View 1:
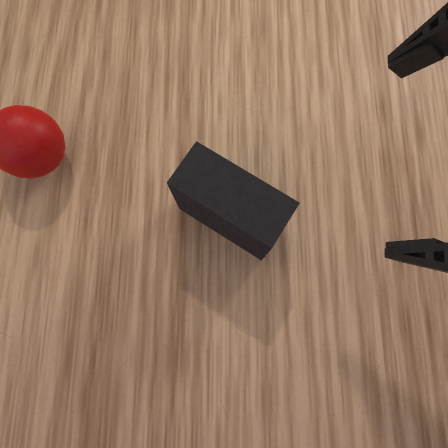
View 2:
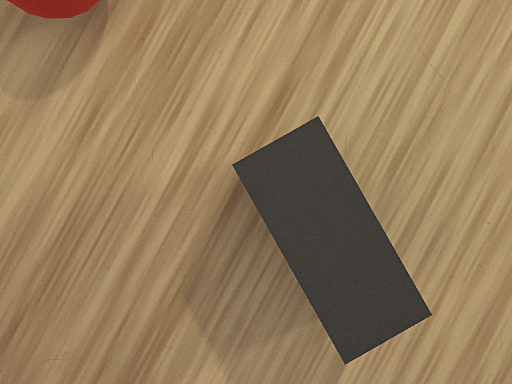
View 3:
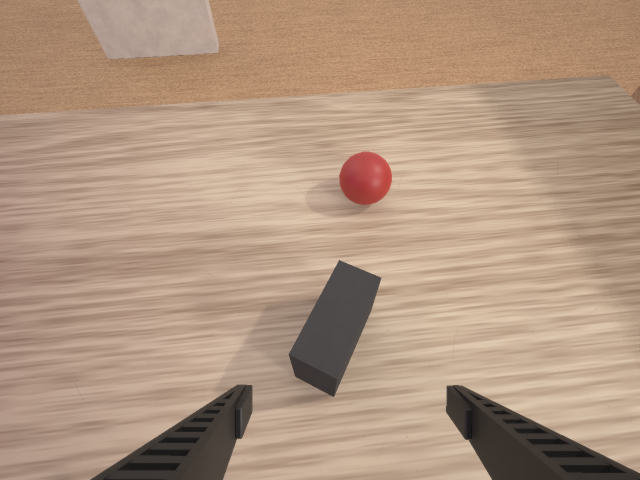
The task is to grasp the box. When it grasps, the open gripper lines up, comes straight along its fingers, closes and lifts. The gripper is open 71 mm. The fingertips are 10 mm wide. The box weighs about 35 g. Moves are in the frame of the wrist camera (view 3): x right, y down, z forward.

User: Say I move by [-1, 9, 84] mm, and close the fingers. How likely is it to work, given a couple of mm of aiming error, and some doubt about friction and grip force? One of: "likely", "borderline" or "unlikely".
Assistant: borderline
